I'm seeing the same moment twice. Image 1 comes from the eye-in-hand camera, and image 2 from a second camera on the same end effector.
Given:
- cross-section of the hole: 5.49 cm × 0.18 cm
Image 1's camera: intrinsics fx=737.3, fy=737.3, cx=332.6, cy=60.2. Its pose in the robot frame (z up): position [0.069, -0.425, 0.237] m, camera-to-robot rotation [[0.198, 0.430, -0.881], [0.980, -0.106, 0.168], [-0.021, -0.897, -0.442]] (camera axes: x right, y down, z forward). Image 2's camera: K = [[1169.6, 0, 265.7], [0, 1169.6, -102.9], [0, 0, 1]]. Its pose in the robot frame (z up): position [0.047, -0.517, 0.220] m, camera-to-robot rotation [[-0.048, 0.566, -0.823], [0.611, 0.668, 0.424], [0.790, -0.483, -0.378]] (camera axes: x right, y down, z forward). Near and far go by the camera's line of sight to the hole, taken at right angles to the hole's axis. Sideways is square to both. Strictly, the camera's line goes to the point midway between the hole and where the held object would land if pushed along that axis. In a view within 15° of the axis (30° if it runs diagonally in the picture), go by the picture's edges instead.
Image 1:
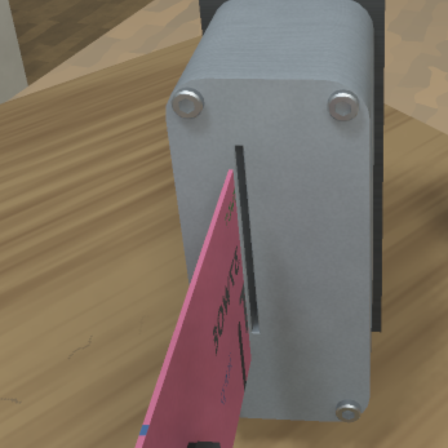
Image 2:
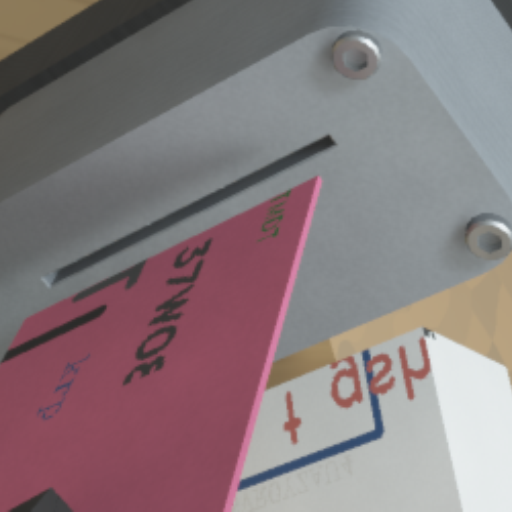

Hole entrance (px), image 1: (247, 246)
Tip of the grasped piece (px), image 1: (240, 270)
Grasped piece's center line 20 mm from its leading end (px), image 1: (222, 341)
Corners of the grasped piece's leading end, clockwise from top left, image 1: (229, 175), (233, 175), (251, 354), (247, 354)
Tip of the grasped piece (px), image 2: (165, 252)
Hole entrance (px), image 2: (180, 215)
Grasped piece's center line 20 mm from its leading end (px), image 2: (119, 355)
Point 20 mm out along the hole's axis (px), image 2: (138, 309)
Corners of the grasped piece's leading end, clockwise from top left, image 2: (32, 314), (310, 178), (314, 183), (36, 318)
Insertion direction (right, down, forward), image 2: [0.21, -0.37, 0.91]
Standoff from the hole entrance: 9 mm
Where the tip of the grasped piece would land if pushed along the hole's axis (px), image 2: (181, 215)
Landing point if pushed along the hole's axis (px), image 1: (247, 245)
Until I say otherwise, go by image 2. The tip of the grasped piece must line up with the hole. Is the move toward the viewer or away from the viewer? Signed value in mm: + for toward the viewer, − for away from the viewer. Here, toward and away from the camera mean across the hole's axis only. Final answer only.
0
